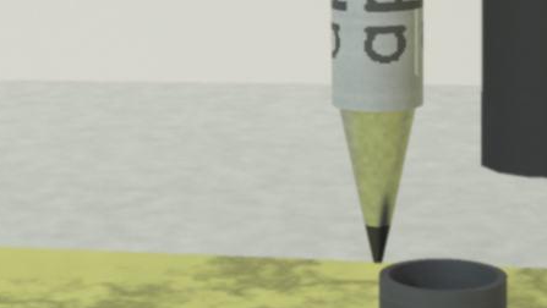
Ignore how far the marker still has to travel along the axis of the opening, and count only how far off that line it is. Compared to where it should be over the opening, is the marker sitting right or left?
left
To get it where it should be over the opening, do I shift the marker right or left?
right
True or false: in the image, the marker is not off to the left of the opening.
False
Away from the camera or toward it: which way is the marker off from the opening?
away
